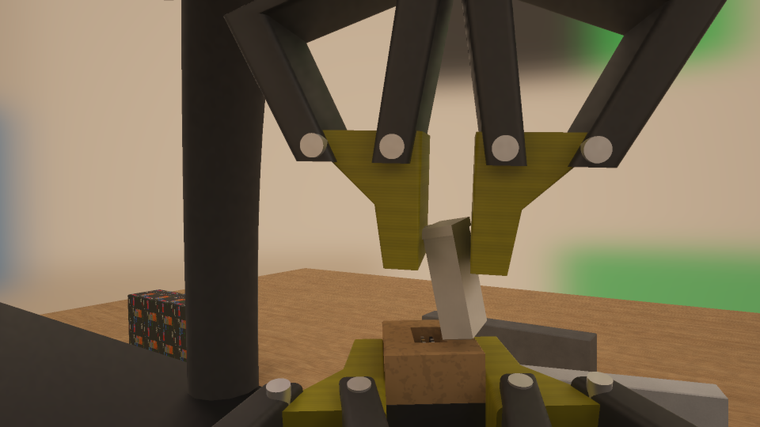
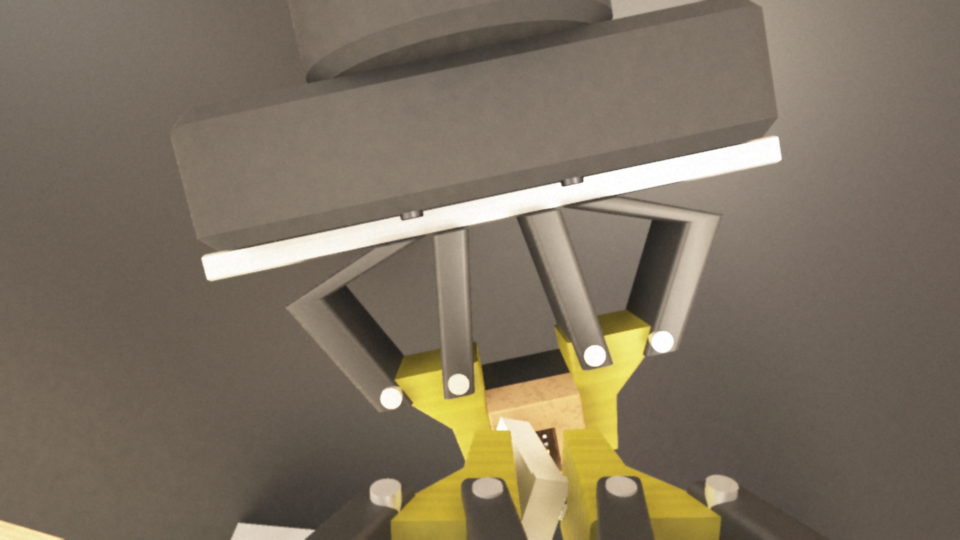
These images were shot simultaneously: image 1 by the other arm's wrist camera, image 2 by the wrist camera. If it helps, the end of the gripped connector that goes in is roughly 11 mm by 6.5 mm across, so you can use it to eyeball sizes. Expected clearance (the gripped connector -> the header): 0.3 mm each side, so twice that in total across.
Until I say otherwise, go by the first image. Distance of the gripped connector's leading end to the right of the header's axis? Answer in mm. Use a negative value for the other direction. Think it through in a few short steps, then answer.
Tip at (465, 331), header at (428, 334)
Gap along the axis ≈ 2.5 mm
Pushed straight in, it lands at (465, 342)
Its miss has a component of 37.9 px to the right
Scale that way ≈ 4.6 px/mm
Offset = 37.9 / 4.6 = 8.2 mm
Final answer: 8.2
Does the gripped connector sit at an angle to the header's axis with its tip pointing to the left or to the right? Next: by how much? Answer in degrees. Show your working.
Tip at (465, 331)
20 mm back along its center line: (448, 239)
If it were straight, that would be at (465, 237)
The difference has a component of 17.0 px to the left
At about 4.8 px/mm, that's 17.0 / 4.8 = 3.5 mm
Its rear end leans asin(3.5 / 20) = 10° that way, so its tip points to the right
Final answer: 10° right
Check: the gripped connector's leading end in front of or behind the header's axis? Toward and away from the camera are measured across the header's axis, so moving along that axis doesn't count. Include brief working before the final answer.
The first image: tip at (465, 331), header at (428, 334)
The second image: tip at (507, 442), header at (543, 452)
Let g be the gap along the axis, d the offset away from the first image's camera, and s the offset to the right in the first image
s ≈ 8.2 mm
In the first image it looks 0.8 mm out along the axis: 0.96 g + 0.29 d - 0.01 s = 0.8
In the second image it looks -4.0 mm out along the axis: 0.57 g + 0.8 d - 0.18 s = -4.0
Solving: g = 2.4 mm, d = -4.9 mm
Final answer: in front
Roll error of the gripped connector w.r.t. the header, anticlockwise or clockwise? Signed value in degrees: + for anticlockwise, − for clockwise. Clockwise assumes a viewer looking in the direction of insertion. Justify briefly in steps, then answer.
Across its tip, its midline runs from (451, 331) to (480, 330)
Matched to the header, that would run from (450, 334) to (480, 328)
So it's rolled about 28° clockwise
Final answer: -28
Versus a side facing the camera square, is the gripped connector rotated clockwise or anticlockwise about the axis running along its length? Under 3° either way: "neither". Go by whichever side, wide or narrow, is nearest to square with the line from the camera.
clockwise
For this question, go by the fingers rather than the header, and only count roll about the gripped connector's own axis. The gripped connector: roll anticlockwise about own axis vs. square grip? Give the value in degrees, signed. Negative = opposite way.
-17
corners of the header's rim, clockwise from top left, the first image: (410, 327), (440, 326), (447, 342), (414, 342)
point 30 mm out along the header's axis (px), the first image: (426, 201)
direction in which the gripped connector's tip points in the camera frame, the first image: [0.19, 0.98, 0.05]
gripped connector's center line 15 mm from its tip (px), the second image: (528, 483)
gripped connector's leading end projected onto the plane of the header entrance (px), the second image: (505, 435)
